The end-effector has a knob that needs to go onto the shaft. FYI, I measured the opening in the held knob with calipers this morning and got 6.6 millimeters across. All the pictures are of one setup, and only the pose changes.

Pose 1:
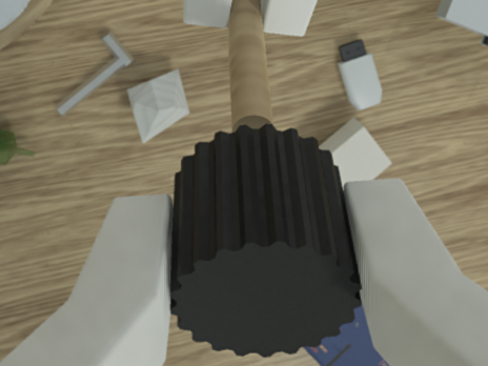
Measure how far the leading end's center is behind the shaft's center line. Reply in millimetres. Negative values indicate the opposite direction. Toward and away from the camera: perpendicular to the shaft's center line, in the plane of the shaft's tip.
0.0
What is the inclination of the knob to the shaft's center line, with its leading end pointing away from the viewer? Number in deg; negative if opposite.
0
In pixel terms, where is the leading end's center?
(256, 184)
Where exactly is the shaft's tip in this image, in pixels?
(252, 130)
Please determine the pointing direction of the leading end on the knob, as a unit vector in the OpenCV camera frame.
[-0.02, -0.58, 0.81]

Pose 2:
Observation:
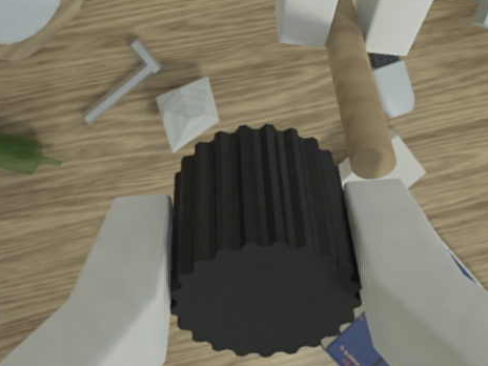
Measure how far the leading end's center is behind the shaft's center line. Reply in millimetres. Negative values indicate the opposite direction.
0.5
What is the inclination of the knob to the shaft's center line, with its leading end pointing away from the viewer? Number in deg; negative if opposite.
0
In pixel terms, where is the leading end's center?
(256, 184)
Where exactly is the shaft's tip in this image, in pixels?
(373, 163)
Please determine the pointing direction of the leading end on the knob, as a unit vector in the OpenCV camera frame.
[-0.02, -0.58, 0.81]

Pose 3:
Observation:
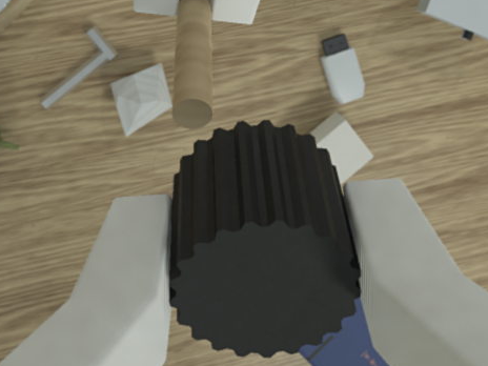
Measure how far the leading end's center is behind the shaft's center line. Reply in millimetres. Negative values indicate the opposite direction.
0.4
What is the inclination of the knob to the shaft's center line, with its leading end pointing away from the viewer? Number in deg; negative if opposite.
7
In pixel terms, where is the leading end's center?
(255, 186)
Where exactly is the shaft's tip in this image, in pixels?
(192, 114)
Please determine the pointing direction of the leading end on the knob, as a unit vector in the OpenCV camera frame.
[-0.03, -0.48, 0.88]

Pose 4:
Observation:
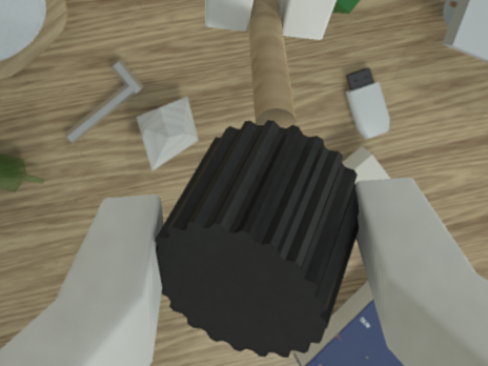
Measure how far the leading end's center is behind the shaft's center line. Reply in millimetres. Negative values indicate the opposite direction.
-1.2
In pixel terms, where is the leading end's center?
(283, 185)
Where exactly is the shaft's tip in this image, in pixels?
(275, 124)
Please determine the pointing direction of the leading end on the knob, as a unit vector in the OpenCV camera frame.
[0.37, -0.52, 0.77]

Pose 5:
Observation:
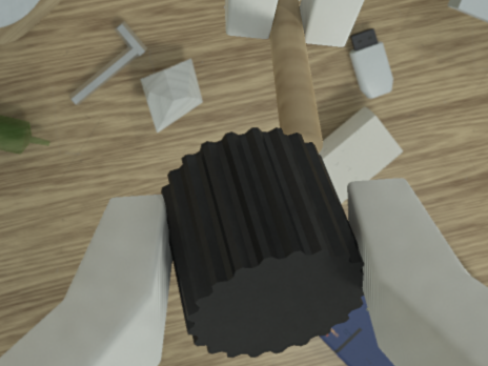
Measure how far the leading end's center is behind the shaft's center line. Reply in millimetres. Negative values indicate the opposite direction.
-5.0
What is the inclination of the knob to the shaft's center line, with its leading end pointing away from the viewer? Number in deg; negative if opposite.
-4
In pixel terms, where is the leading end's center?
(242, 184)
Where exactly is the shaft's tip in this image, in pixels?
(302, 145)
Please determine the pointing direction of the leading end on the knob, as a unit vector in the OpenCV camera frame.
[-0.22, -0.63, 0.74]

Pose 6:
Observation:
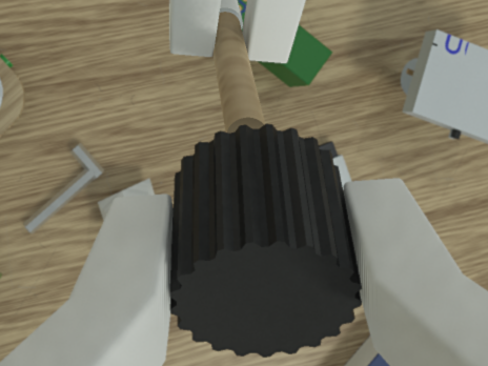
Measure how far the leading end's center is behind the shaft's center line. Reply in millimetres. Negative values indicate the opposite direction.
0.0
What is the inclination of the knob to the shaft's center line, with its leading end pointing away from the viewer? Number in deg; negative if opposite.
-10
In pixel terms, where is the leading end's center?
(256, 184)
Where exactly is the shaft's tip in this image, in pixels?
(246, 134)
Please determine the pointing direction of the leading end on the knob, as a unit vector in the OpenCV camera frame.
[-0.02, -0.58, 0.81]

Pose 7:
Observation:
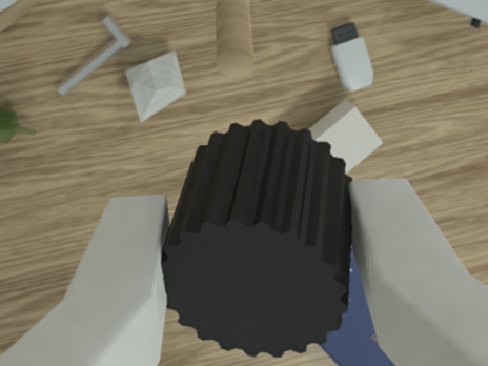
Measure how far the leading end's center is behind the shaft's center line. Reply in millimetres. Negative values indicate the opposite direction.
1.1
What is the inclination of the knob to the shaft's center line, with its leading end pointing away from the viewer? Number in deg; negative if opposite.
7
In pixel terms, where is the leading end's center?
(270, 186)
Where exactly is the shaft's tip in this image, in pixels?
(235, 63)
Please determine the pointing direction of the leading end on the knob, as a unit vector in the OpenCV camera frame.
[0.18, -0.49, 0.86]

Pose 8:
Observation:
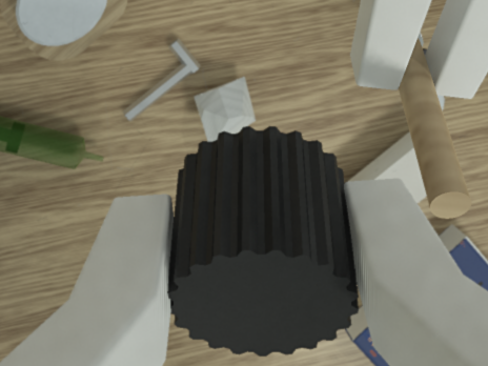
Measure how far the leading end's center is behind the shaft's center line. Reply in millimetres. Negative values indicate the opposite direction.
-17.8
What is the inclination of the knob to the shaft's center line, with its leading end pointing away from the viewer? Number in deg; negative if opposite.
-1
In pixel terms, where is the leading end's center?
(260, 183)
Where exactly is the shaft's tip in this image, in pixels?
(450, 205)
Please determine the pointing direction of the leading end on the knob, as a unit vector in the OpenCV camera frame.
[0.03, -0.62, 0.78]
